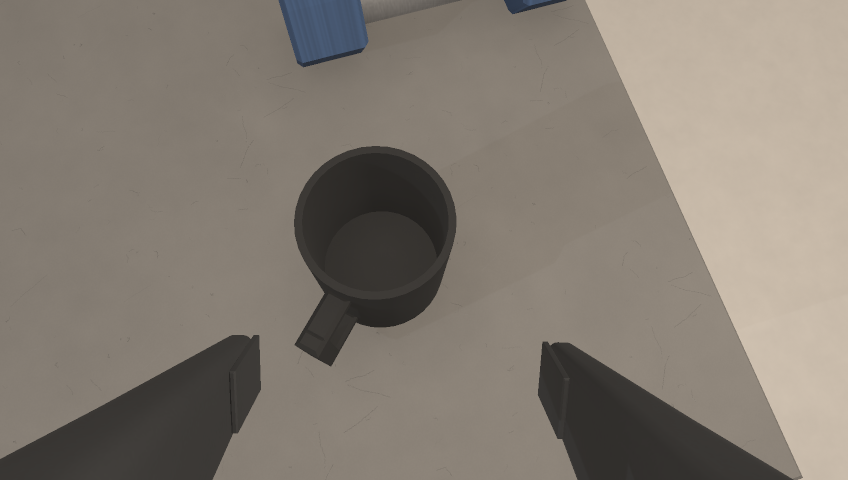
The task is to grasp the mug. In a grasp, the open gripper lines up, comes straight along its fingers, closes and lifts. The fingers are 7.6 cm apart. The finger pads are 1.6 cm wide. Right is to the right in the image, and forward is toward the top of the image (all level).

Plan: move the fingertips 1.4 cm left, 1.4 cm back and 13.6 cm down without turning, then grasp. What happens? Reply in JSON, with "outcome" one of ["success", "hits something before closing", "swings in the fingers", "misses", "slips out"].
{"outcome": "misses"}

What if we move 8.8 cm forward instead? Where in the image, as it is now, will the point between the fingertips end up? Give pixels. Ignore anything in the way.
(404, 81)

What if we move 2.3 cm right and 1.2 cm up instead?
(492, 361)

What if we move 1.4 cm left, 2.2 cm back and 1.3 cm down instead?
(350, 447)
